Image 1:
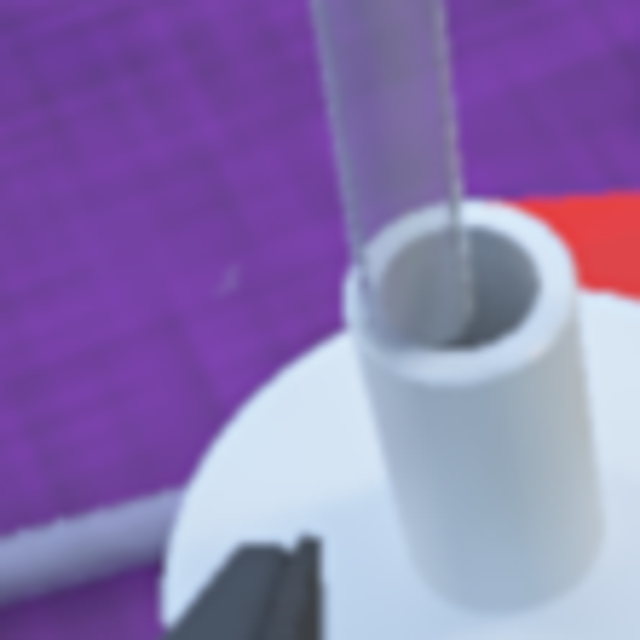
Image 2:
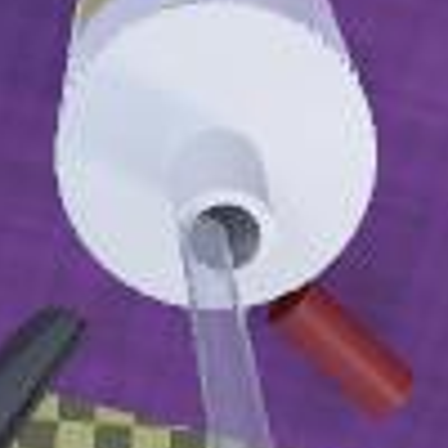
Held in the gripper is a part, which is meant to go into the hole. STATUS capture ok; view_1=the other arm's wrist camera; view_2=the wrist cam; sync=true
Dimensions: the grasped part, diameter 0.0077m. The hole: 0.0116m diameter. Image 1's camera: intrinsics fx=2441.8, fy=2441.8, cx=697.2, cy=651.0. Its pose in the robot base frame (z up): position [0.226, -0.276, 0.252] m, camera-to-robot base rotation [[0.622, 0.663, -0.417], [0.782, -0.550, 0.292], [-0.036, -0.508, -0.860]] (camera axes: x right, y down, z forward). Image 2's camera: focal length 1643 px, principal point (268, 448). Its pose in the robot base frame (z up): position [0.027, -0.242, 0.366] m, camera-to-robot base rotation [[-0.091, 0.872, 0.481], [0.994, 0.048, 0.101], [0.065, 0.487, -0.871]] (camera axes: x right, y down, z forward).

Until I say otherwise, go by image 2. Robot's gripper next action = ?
Tilt the part's rear end 2° left, pivoting on its tip. Shift the part 0.36 cm right. Then push it straight in.
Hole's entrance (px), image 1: (459, 287)
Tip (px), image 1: (416, 307)
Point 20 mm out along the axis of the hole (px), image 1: (421, 87)
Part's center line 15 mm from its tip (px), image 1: (397, 160)
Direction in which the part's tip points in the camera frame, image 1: [-0.02, 0.52, 0.86]
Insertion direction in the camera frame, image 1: [0.04, 0.51, 0.86]
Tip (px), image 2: (203, 238)
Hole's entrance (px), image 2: (225, 237)
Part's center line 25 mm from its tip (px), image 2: (215, 306)
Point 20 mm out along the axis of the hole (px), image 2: (231, 287)
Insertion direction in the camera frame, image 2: [-0.07, -0.49, 0.87]
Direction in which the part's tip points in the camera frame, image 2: [-0.11, -0.51, 0.85]
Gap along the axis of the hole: 0.08 cm
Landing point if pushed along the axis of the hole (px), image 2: (202, 236)
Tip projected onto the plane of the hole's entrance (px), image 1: (418, 314)
